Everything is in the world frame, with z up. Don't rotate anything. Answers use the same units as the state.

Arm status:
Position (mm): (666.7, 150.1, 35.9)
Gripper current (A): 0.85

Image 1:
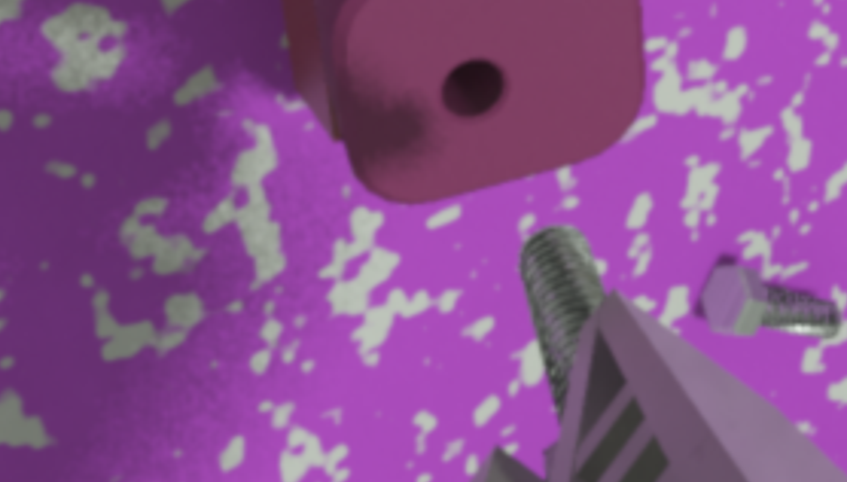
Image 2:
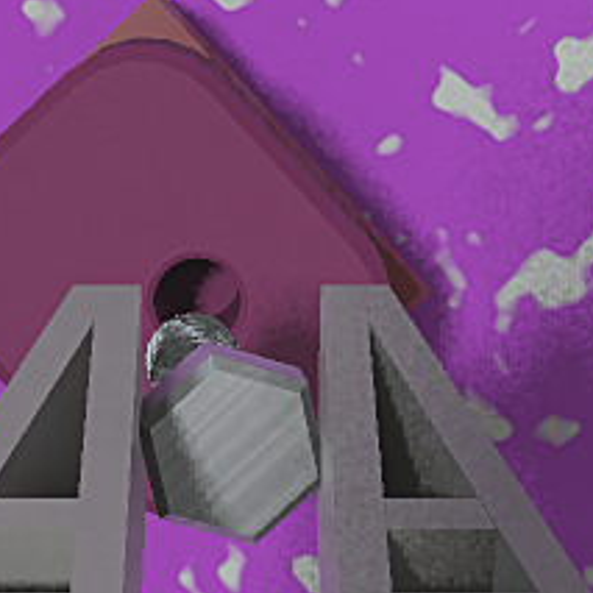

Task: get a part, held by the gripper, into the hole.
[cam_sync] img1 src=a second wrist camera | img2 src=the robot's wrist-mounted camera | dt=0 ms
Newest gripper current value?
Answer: 0.85 A
